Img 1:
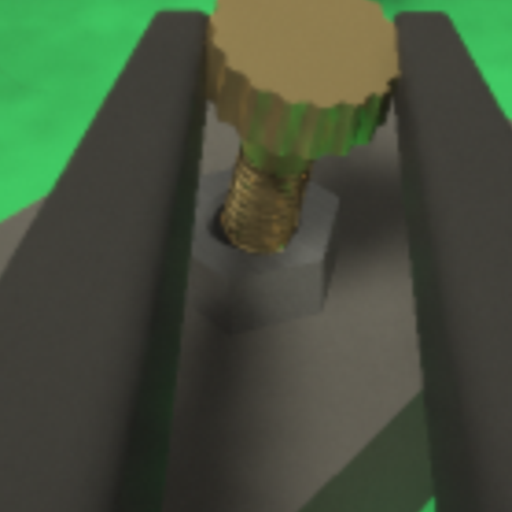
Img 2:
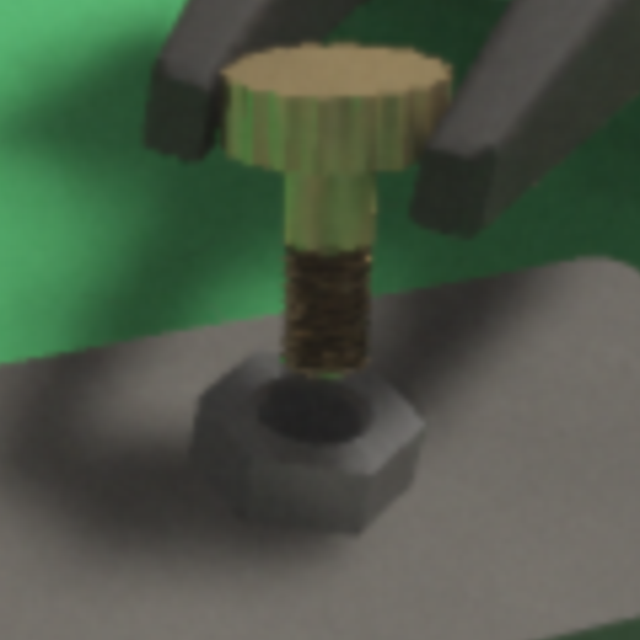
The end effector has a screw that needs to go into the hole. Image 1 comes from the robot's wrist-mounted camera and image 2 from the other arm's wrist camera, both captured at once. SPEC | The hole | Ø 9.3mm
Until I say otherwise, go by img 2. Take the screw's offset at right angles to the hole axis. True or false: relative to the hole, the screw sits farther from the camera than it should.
True
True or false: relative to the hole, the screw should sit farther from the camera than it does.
False
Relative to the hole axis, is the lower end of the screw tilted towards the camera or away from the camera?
Towards
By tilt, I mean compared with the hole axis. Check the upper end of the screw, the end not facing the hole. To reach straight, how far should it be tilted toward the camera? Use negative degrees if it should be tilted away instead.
12°
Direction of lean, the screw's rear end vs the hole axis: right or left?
Left
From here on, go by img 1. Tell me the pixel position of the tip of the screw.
(258, 225)
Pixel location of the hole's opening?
(253, 216)
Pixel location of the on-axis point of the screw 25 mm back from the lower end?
(305, 45)
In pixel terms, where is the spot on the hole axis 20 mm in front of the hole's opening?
(252, 55)
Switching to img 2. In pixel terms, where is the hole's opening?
(312, 409)
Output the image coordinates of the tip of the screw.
(324, 363)
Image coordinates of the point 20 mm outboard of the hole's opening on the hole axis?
(352, 213)
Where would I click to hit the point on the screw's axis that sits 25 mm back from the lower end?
(334, 87)
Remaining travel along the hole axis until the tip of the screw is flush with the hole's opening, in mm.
2.2 mm
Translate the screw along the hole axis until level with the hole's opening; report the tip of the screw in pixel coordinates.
(319, 384)
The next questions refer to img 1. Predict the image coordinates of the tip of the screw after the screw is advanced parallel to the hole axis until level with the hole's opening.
(258, 243)
